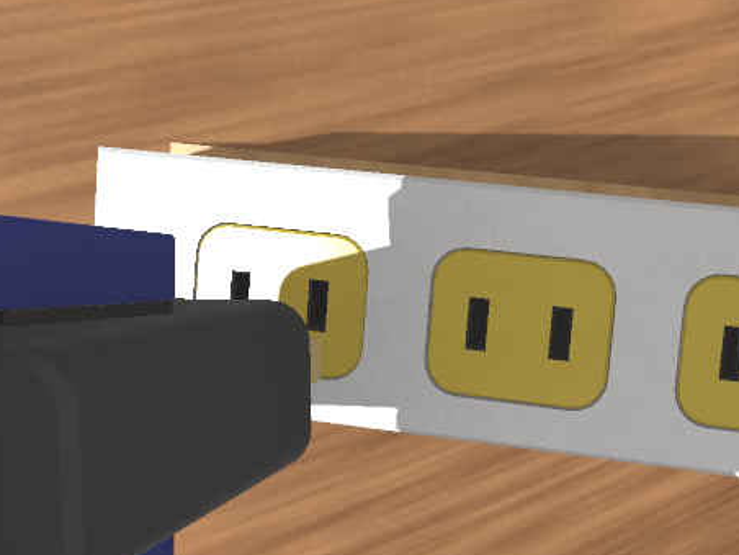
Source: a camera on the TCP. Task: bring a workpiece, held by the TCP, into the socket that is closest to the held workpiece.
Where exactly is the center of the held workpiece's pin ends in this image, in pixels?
(277, 357)
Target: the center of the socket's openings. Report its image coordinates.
(278, 301)
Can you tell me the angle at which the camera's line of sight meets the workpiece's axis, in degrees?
29
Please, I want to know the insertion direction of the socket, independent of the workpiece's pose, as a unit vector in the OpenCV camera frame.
[0.13, -0.06, 0.99]
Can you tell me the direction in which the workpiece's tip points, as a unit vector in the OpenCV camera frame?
[0.13, -0.06, 0.99]
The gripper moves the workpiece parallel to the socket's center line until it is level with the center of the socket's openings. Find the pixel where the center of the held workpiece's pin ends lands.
(285, 354)
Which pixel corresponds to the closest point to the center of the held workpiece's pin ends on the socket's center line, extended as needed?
(269, 302)
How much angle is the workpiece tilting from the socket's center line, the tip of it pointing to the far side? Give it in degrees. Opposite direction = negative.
0
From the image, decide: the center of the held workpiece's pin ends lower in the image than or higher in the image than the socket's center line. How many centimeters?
0.8 cm lower
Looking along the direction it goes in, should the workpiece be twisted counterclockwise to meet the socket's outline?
No.
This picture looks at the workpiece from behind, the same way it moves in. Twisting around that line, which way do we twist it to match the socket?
Clockwise.
